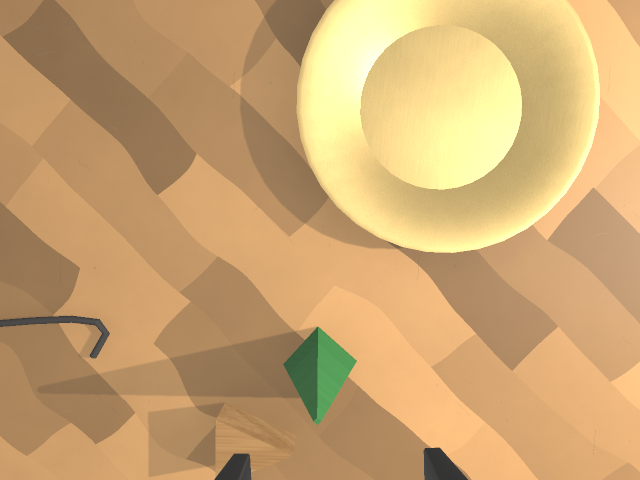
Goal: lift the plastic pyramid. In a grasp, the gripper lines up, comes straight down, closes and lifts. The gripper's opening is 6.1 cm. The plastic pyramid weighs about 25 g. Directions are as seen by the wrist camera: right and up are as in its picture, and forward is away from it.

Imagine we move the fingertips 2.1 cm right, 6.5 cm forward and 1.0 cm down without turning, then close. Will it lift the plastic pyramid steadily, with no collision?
No.

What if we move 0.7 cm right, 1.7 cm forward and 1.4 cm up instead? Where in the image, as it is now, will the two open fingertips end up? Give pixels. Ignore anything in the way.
(274, 410) and (430, 405)

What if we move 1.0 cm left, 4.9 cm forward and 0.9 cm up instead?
(246, 392) and (375, 388)
